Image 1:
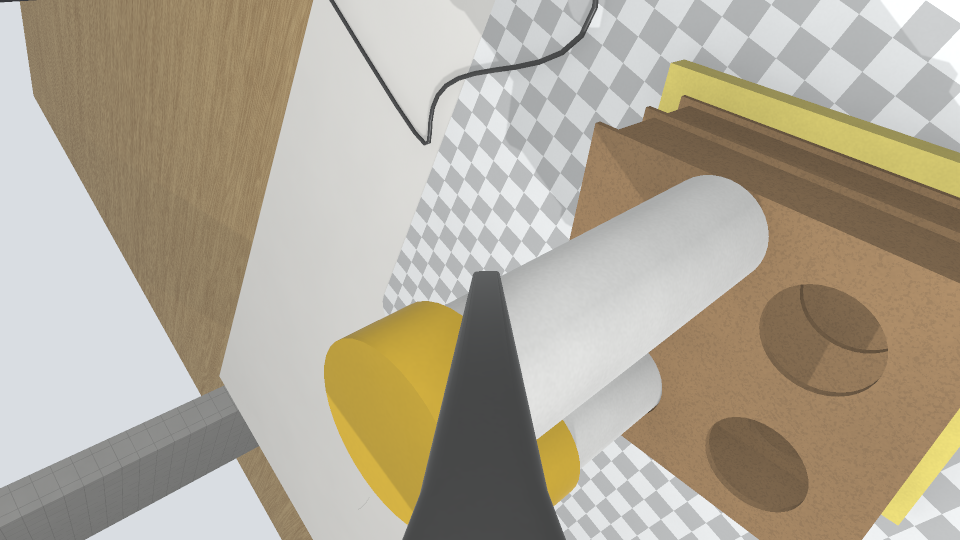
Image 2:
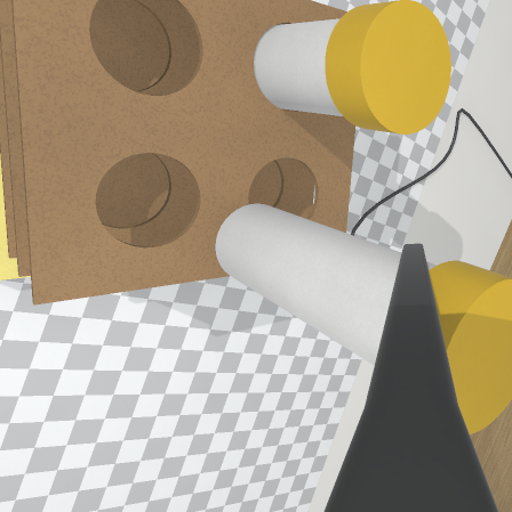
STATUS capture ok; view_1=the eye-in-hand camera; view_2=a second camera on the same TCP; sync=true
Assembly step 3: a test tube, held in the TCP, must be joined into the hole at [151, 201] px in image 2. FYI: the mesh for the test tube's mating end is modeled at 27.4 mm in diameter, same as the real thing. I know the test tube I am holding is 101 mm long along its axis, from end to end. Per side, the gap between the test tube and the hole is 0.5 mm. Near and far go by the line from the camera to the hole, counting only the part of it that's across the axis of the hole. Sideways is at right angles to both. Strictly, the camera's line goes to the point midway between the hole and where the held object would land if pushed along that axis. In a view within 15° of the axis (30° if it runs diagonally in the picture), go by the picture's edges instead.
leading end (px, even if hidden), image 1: [714, 228]
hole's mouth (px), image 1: [819, 341]
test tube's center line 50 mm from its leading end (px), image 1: [591, 306]
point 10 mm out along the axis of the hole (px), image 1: [801, 358]
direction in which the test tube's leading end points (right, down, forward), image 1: [0.71, -0.34, 0.61]
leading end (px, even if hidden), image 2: [253, 242]
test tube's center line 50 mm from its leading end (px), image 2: [340, 283]
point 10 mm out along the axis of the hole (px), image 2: [164, 208]
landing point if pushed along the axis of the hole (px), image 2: [251, 240]
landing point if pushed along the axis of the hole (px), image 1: [717, 226]

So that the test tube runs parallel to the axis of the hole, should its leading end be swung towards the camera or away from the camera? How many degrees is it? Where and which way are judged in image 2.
towards, 1°

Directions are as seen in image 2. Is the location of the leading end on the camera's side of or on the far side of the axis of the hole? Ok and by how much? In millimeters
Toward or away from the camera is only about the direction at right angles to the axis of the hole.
far side, 35.1 mm

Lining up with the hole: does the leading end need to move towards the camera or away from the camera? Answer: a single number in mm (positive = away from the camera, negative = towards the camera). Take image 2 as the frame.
-35.1

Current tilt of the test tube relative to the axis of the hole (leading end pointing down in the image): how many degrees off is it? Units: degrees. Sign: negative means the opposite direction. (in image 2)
1
